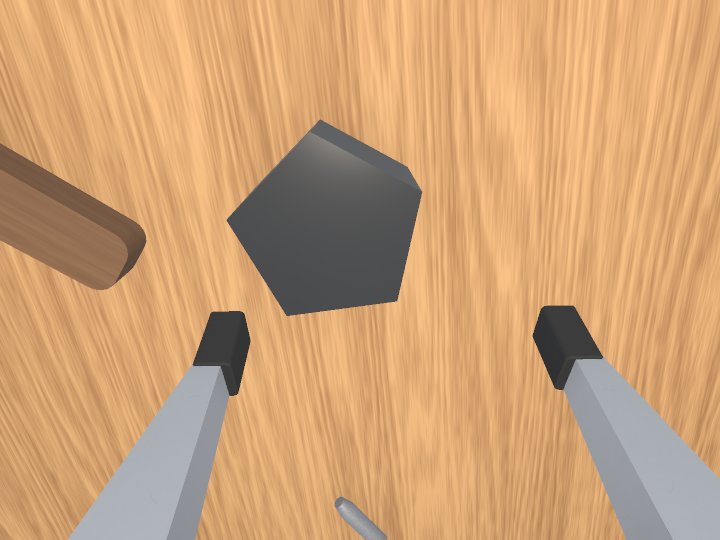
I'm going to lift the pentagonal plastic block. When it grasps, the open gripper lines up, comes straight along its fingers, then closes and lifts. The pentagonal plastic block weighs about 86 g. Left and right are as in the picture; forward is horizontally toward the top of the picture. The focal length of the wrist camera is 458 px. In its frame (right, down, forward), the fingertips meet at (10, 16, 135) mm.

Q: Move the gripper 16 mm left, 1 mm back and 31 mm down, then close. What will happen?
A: It's held firmly, and lifts cleanly.
